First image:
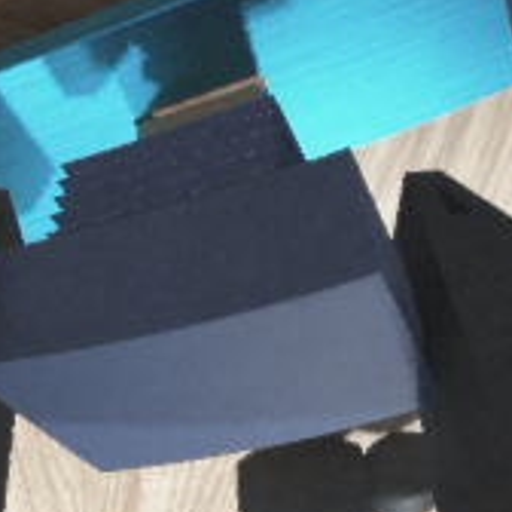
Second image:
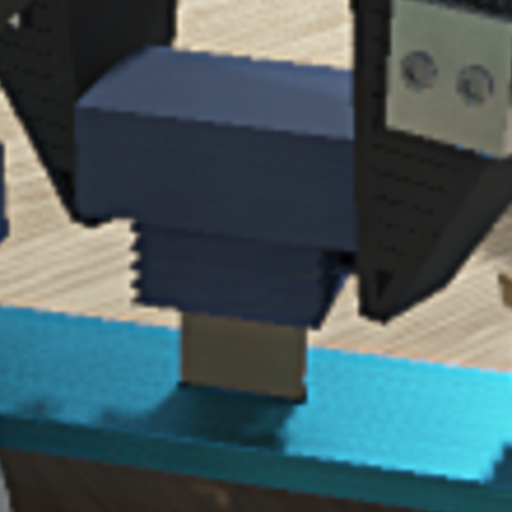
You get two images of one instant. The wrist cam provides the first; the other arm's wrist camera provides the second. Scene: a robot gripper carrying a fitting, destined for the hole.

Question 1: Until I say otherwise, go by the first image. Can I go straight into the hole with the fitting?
Yes. It's lined up and straight, so slide it straight in.
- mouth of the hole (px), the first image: (206, 116)
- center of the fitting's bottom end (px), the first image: (206, 119)
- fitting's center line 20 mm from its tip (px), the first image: (208, 224)
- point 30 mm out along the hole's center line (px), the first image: (210, 283)
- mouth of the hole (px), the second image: (245, 384)
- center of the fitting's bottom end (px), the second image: (246, 380)
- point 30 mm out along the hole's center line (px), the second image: (248, 196)
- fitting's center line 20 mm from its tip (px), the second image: (248, 257)
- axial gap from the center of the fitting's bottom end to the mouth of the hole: 1 mm
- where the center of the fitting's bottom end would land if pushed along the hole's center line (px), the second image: (246, 384)
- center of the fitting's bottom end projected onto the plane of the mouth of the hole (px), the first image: (206, 116)
